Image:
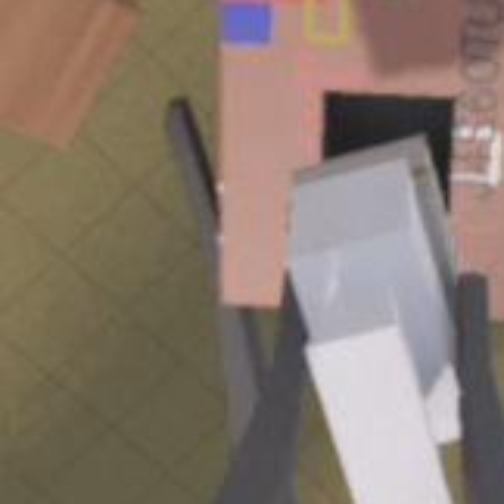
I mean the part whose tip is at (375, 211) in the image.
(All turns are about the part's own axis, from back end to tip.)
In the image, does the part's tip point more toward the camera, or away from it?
Away

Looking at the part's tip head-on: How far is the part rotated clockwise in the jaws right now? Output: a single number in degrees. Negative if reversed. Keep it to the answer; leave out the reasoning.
18

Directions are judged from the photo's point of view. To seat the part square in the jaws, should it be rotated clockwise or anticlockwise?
Clockwise
